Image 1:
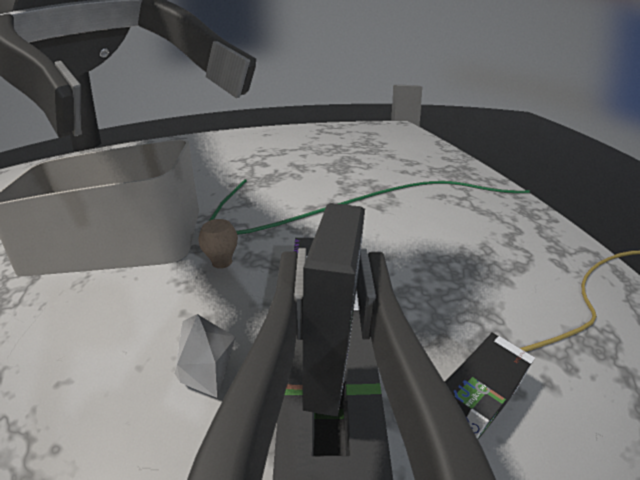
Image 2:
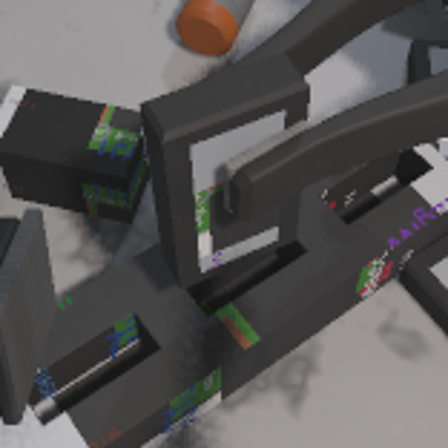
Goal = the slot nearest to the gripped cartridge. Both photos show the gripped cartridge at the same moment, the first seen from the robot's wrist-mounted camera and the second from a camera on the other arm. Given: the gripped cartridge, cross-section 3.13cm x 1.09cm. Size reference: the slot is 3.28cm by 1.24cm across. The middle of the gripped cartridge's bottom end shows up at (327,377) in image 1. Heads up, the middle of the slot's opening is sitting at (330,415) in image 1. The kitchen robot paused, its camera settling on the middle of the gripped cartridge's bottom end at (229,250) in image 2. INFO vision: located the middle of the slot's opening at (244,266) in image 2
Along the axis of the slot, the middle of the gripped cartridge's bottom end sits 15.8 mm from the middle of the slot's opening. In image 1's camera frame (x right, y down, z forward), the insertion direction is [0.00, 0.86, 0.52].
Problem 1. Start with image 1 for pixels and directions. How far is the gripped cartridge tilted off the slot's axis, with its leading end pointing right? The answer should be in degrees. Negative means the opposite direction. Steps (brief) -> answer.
Leading end at (327,377)
50 mm back along its center line: (337,254)
If it were straight, that would be at (330,254)
The difference has a component of 6.7 px right
At about 3.98 px/mm, that's 6.7 / 3.98 = 1.7 mm
Its rear end leans asin(1.7 / 50) = 2° that way, so its leading end points left
Answer: -2

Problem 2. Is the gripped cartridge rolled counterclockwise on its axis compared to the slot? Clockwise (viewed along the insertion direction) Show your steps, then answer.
Across its leading end, its midline runs from (315,375) to (340,379)
Matched to the slot, that would run from (315,377) to (340,377)
So it's rolled about 10° clockwise
Answer: no

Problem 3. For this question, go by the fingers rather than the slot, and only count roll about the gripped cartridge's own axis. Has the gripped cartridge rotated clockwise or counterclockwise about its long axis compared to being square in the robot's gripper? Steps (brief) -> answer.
Across its leading end, its midline runs from (315,375) to (340,379)
Square in the fingers, that would run from (315,377) to (340,377)
So it's rolled about 10° clockwise
Answer: clockwise

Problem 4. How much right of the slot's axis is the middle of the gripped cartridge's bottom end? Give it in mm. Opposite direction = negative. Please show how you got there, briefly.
Leading end at (327,377), slot at (330,415)
Gap along the axis ≈ 15.8 mm
Pushed straight in, it lands at (327,402)
Its miss has a component of 3.7 px left
Scale that way ≈ 2.75 px/mm
Offset = 3.7 / 2.75 = 1.3 mm
Answer: -1.3

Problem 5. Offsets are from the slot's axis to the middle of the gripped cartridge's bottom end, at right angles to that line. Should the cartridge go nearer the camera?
Yes
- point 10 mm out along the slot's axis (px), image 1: (331,400)
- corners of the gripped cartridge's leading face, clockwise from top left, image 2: (168,259), (273,215), (289,240), (183,286)
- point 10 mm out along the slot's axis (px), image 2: (245,247)
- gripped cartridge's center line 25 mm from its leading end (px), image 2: (228,190)
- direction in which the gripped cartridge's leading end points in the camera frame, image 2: [-0.01, 0.59, 0.81]
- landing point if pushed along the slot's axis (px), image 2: (229,280)

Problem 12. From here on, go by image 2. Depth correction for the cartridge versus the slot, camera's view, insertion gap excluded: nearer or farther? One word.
farther

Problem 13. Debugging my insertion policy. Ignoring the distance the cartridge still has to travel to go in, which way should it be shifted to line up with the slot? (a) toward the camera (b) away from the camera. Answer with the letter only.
b

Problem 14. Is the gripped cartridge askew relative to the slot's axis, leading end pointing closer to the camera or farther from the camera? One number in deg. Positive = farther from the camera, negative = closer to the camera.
-1
